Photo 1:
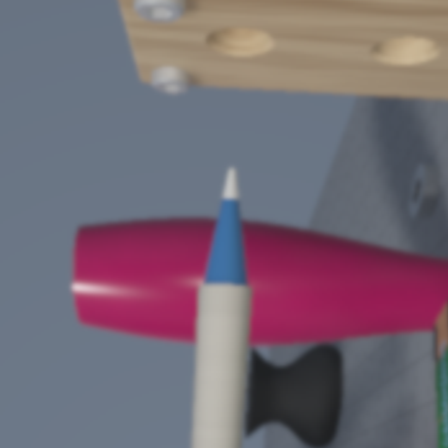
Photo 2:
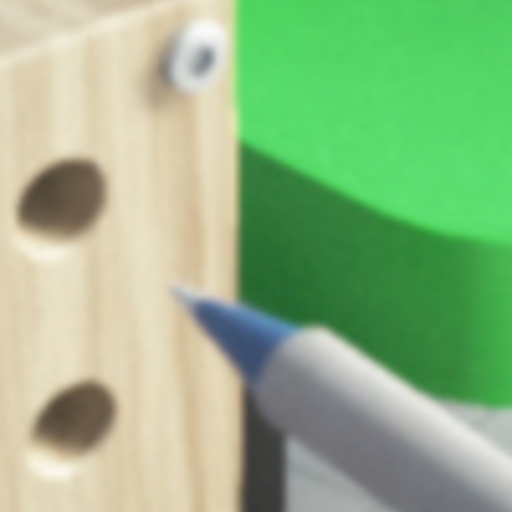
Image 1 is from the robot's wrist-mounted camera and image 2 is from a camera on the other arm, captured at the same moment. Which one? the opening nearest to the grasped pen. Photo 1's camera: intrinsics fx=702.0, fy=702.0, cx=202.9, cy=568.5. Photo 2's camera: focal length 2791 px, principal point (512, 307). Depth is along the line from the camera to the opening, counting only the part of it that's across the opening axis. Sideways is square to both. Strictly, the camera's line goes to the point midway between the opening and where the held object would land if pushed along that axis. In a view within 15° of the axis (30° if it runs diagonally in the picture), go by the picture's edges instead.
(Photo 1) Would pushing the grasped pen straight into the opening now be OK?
Yes. It's lined up and straight, so guide it straight in.
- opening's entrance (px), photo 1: (239, 42)
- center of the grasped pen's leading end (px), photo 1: (232, 169)
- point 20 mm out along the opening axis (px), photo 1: (231, 199)
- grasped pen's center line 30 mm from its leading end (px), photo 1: (220, 377)
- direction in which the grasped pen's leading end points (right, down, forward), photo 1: [0.05, -0.95, -0.32]
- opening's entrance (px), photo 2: (61, 207)
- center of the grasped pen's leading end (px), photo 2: (172, 288)
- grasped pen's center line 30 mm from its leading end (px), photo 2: (413, 458)
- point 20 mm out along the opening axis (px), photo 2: (203, 309)
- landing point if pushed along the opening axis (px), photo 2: (60, 207)
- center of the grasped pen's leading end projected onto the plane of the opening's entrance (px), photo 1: (239, 42)
